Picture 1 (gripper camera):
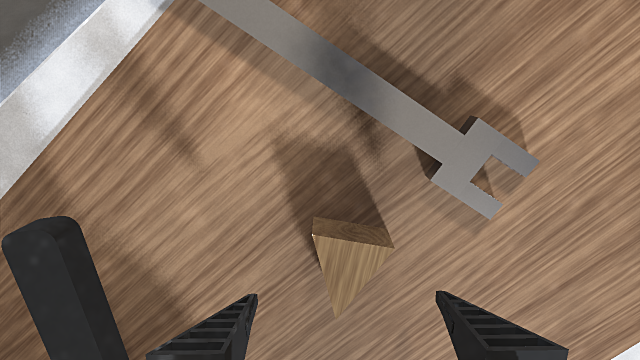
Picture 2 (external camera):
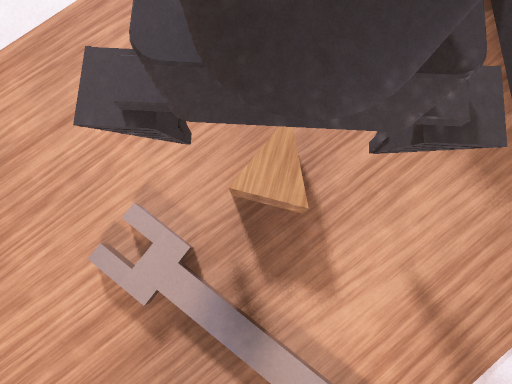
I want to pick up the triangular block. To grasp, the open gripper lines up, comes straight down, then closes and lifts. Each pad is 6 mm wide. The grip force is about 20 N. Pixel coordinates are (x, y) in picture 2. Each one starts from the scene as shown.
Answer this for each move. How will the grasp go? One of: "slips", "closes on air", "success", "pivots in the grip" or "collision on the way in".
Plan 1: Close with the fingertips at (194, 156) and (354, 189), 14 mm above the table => success
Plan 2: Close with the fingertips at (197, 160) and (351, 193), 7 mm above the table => success
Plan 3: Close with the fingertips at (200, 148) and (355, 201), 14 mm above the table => success
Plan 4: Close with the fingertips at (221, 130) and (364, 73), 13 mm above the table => closes on air
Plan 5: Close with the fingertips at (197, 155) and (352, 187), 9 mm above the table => success
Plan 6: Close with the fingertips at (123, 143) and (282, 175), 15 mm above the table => collision on the way in
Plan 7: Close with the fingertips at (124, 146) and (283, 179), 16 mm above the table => collision on the way in
